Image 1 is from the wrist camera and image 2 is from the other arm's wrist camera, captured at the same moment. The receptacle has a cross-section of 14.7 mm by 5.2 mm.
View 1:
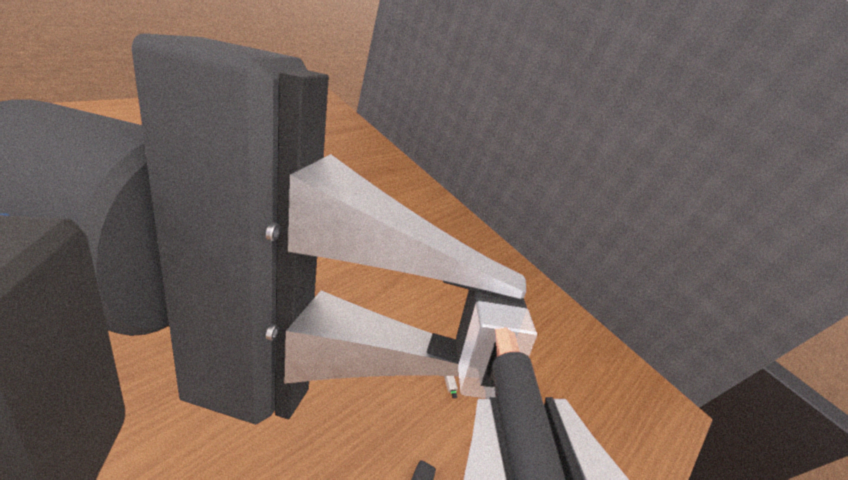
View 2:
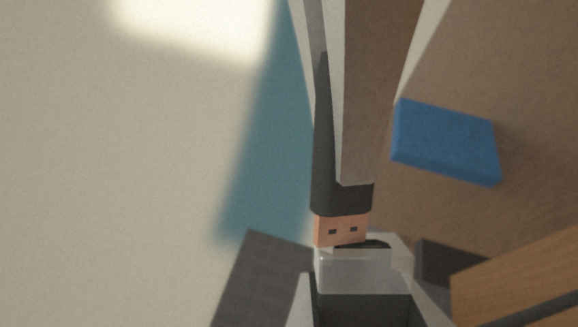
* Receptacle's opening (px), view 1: (497,366)
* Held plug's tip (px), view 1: (506,349)
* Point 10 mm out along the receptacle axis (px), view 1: (503,397)
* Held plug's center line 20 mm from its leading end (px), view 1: (521,418)
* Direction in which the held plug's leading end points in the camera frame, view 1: [0.02, -0.48, 0.87]
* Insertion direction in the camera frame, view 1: [0.01, -0.45, 0.89]
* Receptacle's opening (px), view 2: (361,243)
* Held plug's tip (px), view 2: (337,241)
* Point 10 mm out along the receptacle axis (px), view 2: (363,208)
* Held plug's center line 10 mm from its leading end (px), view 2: (340,206)
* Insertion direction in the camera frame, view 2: [0.00, 0.97, 0.23]
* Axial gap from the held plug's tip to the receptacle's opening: 0 mm
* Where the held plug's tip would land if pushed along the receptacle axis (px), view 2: (337,242)
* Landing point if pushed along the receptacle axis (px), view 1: (505,348)
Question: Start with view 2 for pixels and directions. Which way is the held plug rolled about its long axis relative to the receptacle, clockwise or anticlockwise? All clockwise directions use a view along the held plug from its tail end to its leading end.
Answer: Anticlockwise
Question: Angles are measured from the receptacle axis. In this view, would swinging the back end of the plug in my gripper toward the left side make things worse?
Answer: No
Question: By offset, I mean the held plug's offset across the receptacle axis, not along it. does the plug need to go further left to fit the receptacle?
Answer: no
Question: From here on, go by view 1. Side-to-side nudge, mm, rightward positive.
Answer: -3 mm
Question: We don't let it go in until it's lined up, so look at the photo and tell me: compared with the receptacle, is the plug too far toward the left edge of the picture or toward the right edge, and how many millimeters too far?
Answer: Toward the right edge, 3 mm
